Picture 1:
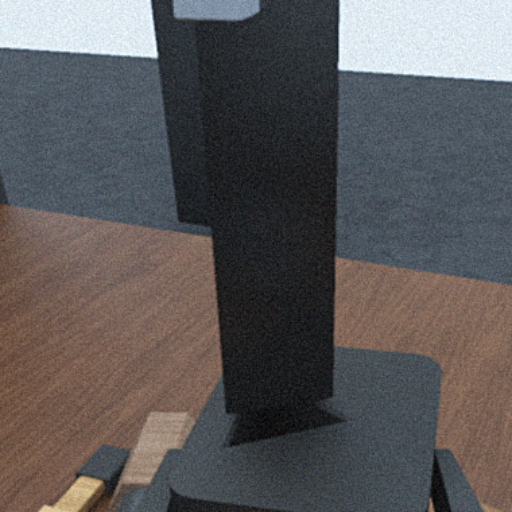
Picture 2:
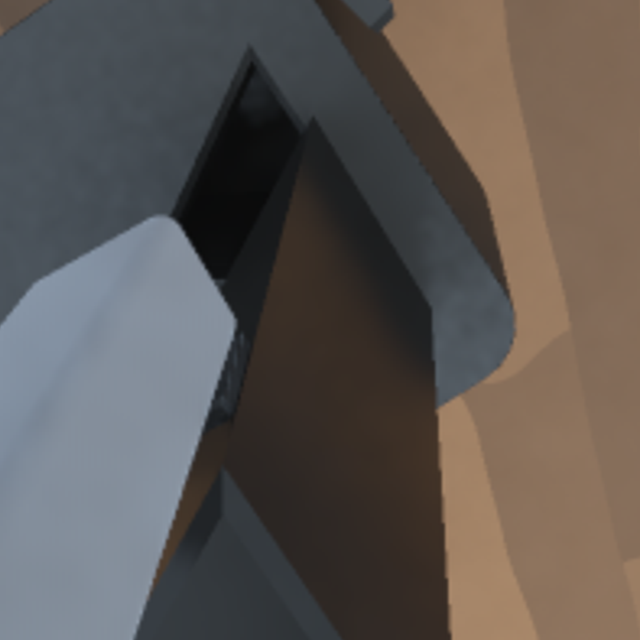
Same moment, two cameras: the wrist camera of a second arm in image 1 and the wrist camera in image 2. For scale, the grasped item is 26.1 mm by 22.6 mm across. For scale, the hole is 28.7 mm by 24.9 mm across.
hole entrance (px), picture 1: (278, 411)
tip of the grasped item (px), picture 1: (273, 392)
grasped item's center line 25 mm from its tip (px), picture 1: (269, 300)
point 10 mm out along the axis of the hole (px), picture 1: (276, 375)
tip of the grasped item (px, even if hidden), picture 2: (318, 243)
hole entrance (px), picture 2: (263, 208)
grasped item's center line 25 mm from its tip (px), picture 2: (307, 303)
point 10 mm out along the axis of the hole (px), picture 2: (257, 226)
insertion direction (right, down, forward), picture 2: [0.00, -0.36, 0.93]
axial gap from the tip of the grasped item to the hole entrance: 0.3 mm
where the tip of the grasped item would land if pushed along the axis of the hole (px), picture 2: (318, 243)
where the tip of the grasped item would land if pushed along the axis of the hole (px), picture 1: (273, 393)
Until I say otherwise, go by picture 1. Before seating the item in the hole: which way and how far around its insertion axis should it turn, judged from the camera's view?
counterclockwise 2°
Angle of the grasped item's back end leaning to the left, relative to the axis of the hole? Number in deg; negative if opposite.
-1
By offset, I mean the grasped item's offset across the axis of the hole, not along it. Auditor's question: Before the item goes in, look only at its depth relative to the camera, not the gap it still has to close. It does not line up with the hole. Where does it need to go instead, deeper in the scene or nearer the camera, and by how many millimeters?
Nearer the camera, 7.4 mm
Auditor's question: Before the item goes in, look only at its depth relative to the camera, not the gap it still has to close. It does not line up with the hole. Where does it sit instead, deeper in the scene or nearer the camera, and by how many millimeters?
Deeper in the scene, 7.4 mm
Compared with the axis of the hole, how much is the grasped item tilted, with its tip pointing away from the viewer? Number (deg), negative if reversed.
-1
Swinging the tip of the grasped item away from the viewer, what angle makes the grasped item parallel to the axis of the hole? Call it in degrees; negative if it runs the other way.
1
